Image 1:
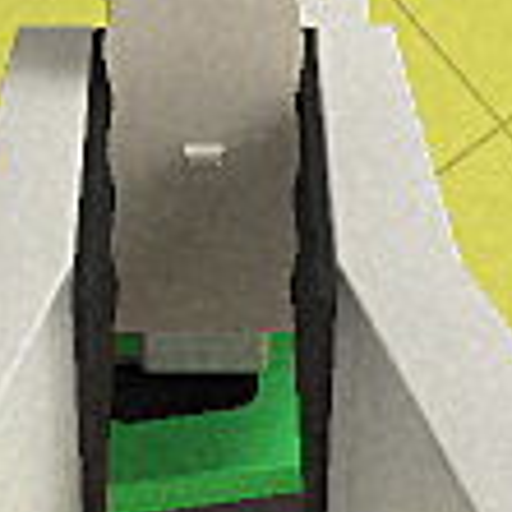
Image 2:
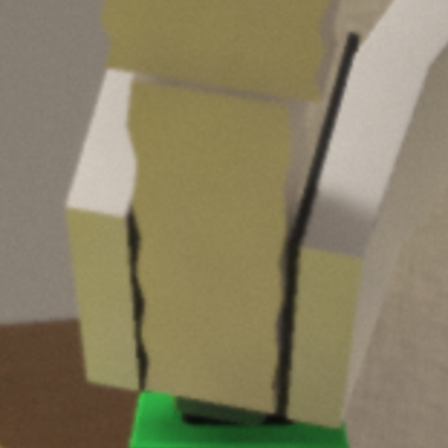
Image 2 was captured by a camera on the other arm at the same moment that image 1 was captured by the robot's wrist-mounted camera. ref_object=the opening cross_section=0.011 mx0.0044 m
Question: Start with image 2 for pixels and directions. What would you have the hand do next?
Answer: Tilt the gripped component's tail end 30° further from the camera, pivoting on its tip. Turn it 12° anticlockwise, as seen from its tail end. Shift the gripped component 2.0 mm to the right and 1.0 mm further from the camera. Then guide it straight in.
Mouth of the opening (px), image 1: (177, 381)
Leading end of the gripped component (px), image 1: (204, 359)
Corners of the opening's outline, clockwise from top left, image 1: (99, 363), (244, 344), (255, 399), (109, 419)
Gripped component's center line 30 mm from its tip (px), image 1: (203, 8)
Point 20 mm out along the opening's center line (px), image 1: (211, 278)
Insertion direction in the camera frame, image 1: [-0.11, 0.43, 0.90]
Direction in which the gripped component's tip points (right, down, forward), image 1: [0.01, 0.81, 0.58]
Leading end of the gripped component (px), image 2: (220, 408)
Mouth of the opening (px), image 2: (239, 416)
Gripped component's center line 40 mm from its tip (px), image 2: (222, 69)
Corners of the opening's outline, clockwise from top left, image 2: (187, 408), (292, 408), (293, 424), (185, 424)
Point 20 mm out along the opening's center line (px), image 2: (239, 219)
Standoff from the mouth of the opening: 1.3 mm
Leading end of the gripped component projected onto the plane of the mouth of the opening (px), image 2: (220, 420)
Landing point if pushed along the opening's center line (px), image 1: (201, 365)
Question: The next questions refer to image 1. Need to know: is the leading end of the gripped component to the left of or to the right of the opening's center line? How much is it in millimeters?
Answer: Right, 1.3 mm
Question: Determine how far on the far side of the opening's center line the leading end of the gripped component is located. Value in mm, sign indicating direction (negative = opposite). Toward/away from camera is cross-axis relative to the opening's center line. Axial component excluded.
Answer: +1.8
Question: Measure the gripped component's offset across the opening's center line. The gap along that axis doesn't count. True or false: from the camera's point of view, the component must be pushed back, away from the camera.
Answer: False
